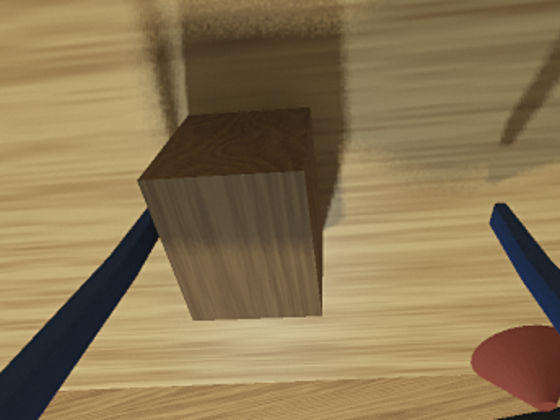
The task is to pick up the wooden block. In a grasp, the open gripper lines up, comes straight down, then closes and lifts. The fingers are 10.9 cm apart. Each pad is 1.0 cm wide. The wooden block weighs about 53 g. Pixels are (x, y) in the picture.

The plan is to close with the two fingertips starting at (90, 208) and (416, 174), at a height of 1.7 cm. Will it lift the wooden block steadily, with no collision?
Yes
